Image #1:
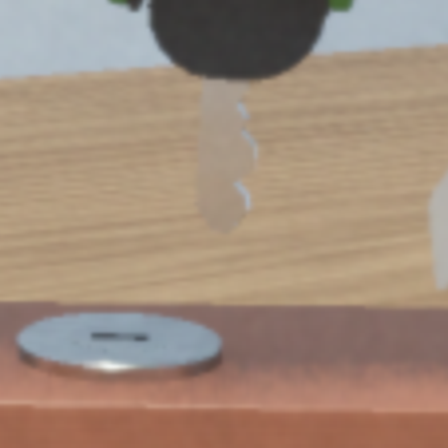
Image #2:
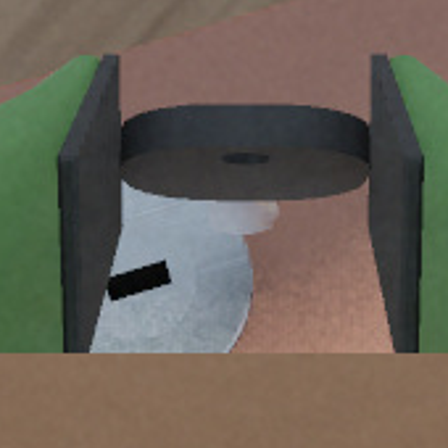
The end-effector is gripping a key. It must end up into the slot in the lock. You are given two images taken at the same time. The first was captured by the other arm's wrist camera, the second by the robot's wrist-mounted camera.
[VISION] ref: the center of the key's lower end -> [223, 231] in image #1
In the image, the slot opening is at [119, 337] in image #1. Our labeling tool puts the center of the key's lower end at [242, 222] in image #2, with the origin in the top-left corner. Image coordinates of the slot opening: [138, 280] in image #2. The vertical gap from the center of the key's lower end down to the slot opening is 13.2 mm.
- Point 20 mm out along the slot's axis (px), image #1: [123, 175]
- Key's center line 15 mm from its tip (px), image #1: [230, 106]
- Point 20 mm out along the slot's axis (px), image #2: [121, 249]
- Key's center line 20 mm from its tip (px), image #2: [244, 178]
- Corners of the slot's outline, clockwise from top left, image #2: [103, 278], [165, 259], [172, 283], [110, 302]
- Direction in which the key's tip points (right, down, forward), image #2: [-0.02, 0.25, 0.97]
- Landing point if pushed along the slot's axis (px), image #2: [243, 244]
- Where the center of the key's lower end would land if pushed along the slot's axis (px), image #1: [219, 337]
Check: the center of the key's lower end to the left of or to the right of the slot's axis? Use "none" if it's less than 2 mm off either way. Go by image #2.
Right
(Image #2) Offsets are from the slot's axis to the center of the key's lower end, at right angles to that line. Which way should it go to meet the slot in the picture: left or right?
Left
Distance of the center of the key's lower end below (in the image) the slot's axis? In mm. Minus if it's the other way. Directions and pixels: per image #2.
-3.9
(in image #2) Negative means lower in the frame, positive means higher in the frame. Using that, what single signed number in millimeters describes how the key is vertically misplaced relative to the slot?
+3.9 mm
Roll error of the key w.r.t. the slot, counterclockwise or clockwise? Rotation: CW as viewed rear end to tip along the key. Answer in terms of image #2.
Clockwise
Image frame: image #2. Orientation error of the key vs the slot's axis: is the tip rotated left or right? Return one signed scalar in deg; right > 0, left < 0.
-1
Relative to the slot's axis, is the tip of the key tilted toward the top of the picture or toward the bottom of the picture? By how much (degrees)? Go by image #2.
0°
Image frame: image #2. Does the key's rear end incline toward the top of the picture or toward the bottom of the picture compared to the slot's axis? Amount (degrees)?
0°
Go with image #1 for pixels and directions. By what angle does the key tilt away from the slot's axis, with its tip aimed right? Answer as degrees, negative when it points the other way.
-1
